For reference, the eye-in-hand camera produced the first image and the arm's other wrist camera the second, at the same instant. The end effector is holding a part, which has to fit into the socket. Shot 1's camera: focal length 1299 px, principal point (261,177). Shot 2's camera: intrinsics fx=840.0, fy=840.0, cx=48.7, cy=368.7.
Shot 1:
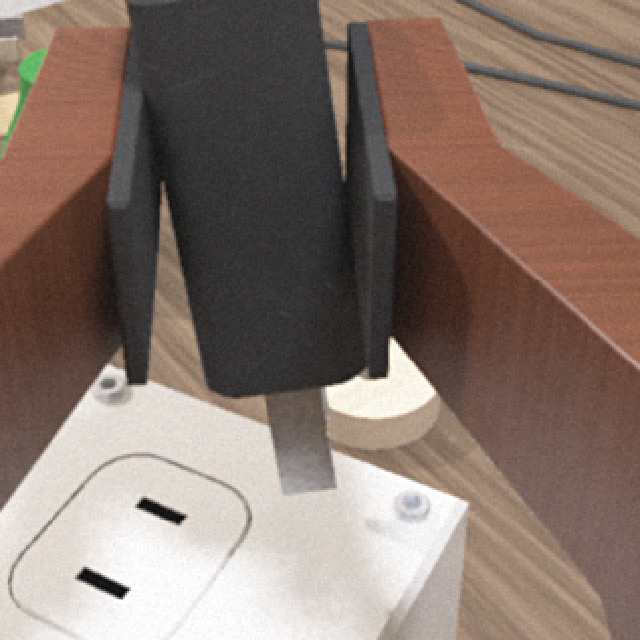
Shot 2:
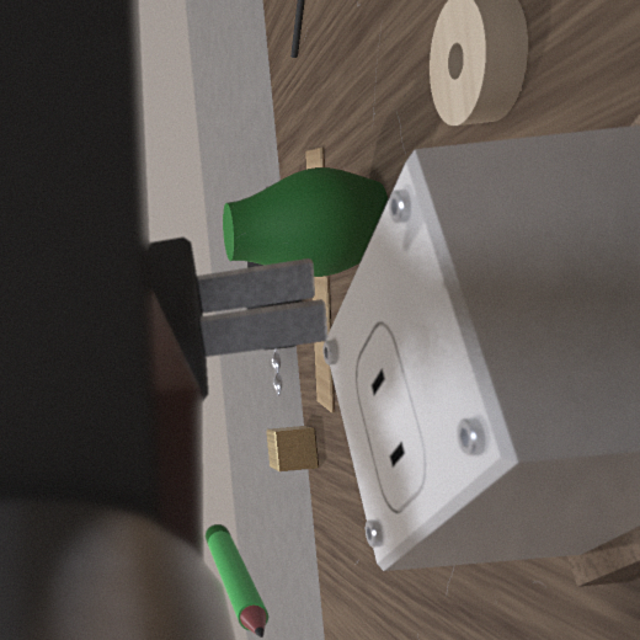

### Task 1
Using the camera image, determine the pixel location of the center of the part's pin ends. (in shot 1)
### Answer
(308,455)

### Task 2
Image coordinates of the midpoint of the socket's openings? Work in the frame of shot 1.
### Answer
(132,546)

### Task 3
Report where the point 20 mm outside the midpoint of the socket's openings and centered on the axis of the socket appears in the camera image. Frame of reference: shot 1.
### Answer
(119,427)

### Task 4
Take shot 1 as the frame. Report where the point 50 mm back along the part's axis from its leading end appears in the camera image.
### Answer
(241,71)

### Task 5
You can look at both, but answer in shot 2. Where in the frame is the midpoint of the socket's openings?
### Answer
(387,417)

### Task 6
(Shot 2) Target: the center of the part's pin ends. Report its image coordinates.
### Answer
(319,298)

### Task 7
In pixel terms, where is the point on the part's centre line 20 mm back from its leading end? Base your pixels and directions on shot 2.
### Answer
(187,317)

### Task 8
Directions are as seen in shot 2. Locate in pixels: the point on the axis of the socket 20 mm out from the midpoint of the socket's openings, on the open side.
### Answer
(262,429)

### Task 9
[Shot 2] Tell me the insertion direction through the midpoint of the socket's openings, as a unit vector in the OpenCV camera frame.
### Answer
[0.99, -0.10, -0.05]

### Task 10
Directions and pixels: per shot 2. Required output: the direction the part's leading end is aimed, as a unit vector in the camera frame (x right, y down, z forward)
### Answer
[0.97, -0.13, -0.23]

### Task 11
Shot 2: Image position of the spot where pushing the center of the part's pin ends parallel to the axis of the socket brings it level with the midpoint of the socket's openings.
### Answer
(396,290)

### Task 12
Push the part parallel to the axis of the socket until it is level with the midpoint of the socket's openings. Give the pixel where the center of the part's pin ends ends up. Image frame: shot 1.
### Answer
(308,520)

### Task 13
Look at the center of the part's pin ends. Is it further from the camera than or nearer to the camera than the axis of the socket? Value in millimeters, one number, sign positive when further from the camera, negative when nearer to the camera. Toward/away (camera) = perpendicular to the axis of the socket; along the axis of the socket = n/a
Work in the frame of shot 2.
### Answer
-10

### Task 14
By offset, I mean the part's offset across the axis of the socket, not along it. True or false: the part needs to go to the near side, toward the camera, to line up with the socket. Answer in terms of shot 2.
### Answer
False

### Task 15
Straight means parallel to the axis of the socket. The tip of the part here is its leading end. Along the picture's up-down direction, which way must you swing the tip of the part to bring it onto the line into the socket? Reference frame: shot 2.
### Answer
Downward

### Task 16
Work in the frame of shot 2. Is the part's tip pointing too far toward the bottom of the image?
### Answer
No

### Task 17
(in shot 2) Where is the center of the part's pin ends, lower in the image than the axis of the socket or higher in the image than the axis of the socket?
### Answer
higher

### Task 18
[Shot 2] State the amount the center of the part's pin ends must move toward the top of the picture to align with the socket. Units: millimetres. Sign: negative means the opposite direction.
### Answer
-20

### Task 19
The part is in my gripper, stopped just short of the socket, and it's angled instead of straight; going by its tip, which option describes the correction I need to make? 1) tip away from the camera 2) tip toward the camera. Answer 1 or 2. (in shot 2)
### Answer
1

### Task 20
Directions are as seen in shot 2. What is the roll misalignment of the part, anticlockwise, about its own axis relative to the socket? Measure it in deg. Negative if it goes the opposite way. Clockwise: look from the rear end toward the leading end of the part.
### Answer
30.2

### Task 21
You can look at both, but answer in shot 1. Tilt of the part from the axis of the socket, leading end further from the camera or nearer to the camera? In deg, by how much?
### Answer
nearer, 7.9°

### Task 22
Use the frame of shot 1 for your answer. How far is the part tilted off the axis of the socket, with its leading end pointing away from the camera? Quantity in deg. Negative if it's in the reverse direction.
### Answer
-7.9
